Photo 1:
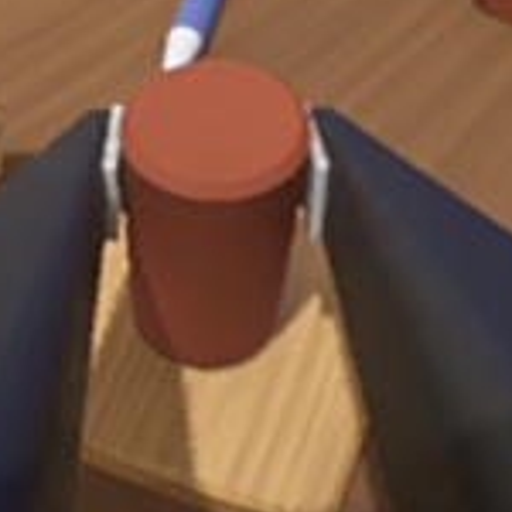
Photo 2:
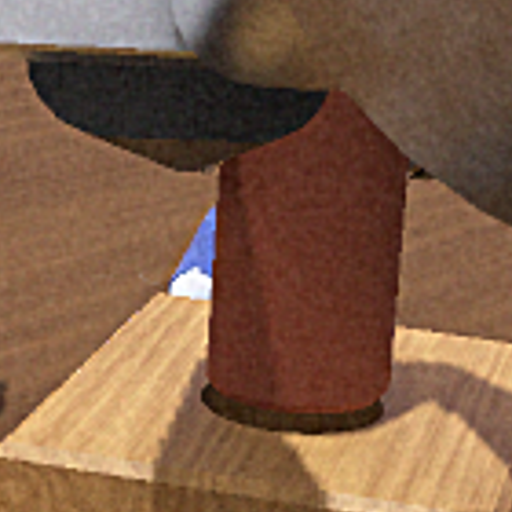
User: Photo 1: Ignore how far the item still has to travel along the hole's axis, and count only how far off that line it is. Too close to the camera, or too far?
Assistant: Too close.
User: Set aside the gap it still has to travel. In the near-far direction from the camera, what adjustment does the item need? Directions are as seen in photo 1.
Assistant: Move it farther from the camera.
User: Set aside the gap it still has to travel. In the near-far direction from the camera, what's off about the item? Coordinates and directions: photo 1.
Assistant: It's too near the camera.
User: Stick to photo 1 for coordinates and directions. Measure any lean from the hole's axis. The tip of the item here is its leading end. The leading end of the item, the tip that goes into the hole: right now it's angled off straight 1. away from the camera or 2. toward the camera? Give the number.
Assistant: 2
